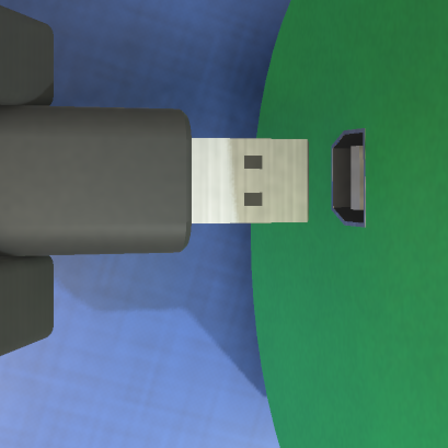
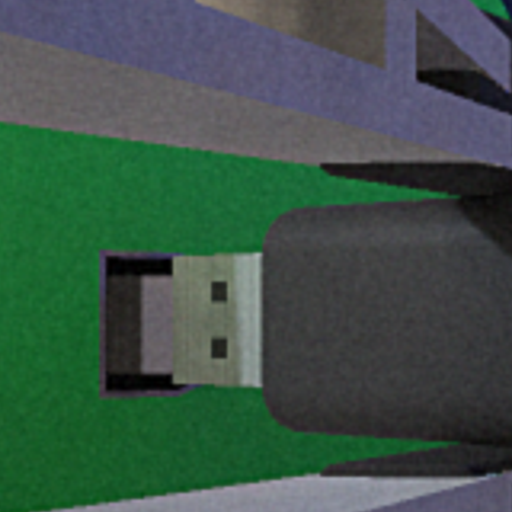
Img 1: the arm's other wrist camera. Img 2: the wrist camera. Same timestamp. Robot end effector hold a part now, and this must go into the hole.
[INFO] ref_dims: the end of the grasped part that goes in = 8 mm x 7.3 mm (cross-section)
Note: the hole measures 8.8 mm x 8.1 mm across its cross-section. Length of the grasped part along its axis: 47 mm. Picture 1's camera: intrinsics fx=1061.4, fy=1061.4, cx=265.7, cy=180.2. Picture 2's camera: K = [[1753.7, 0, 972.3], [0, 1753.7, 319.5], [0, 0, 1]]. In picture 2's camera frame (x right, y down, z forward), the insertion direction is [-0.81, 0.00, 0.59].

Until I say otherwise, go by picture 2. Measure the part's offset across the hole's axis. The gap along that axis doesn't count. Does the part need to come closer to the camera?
Yes.

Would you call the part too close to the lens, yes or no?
No

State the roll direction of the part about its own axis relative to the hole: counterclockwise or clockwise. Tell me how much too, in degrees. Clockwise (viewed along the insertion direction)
0 degrees

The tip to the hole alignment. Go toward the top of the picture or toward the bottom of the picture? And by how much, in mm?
0.3 mm down

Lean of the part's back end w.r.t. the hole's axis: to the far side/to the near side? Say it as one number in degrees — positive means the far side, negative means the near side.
-1

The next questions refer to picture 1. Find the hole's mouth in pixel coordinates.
(347, 177)

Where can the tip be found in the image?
(296, 180)

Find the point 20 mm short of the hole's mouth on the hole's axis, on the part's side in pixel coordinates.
(151, 178)

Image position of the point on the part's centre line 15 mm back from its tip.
(148, 180)

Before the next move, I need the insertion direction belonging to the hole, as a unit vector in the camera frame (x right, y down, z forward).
[0.95, 0.00, 0.31]

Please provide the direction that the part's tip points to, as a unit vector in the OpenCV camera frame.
[0.95, 0.00, 0.32]

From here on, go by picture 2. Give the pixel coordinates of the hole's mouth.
(165, 324)

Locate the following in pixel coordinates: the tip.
(223, 320)

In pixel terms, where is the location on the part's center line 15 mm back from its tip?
(360, 320)

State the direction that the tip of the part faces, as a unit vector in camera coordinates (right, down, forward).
[-0.80, 0.00, 0.60]

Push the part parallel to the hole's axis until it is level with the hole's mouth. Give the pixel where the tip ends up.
(181, 320)

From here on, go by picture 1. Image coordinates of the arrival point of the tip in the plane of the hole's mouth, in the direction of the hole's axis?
(343, 180)
